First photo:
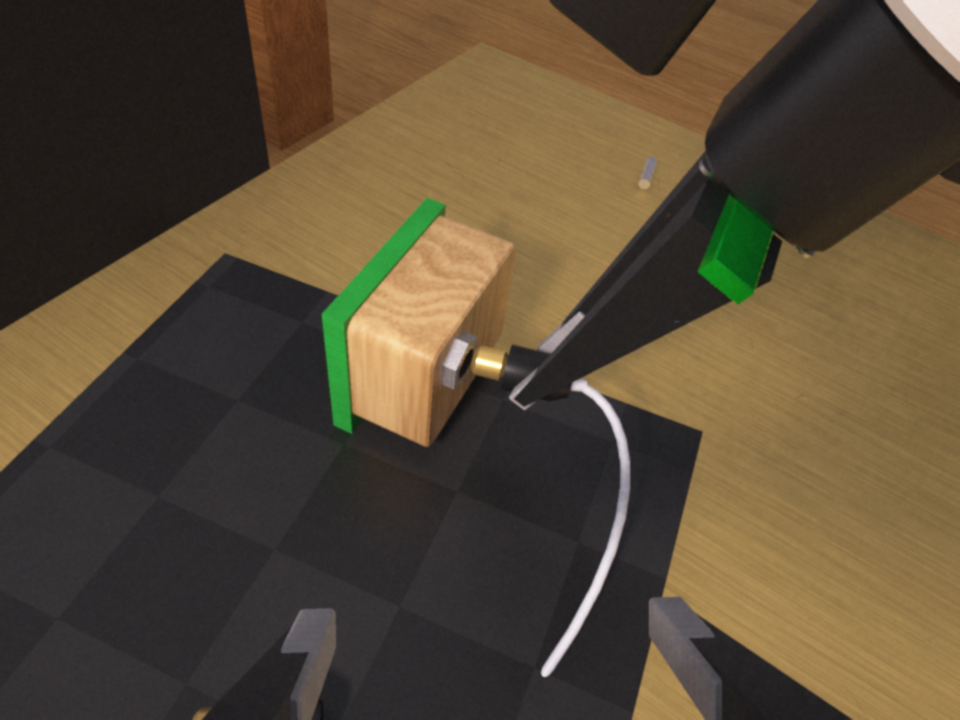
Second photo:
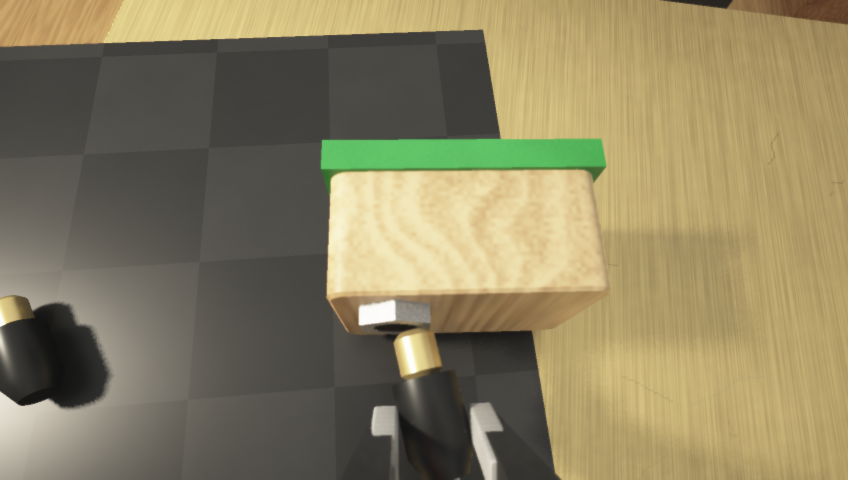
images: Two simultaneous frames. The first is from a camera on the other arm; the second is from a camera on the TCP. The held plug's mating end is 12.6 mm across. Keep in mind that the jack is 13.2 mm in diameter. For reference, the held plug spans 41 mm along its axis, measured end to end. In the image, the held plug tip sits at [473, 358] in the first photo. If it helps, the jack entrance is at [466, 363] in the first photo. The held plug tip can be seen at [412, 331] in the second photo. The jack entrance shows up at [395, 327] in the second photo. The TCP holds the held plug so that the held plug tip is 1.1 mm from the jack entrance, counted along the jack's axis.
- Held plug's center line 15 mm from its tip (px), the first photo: [508, 367]
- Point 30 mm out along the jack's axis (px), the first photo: [533, 391]
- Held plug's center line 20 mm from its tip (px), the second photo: [428, 399]
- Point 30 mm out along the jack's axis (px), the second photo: [396, 435]
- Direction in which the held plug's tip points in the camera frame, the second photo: [-0.24, -0.91, 0.33]
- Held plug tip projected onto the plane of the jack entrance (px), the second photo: [412, 328]
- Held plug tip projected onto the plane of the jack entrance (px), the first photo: [471, 357]

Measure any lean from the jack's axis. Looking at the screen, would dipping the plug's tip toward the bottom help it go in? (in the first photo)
No

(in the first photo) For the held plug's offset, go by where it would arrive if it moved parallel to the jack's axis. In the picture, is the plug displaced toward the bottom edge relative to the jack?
No

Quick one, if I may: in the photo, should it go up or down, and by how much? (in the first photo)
Down, 2.9 mm

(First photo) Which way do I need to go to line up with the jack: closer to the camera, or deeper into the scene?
Closer to the camera.

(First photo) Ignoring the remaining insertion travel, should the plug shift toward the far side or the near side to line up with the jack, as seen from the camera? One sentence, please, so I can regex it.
It should shift toward the near side.

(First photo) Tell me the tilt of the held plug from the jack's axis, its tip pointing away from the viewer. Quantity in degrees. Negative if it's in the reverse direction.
-8

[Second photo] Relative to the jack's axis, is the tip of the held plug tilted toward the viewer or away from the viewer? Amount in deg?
Toward, 1 deg

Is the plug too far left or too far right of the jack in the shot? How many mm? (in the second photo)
Right, 5.1 mm

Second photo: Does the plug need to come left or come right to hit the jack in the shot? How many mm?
Left, 5.1 mm

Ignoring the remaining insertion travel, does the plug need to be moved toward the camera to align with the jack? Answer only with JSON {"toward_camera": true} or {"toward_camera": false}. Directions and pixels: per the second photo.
{"toward_camera": true}

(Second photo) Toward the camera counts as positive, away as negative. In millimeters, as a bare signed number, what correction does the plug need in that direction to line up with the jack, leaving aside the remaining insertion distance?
1.8
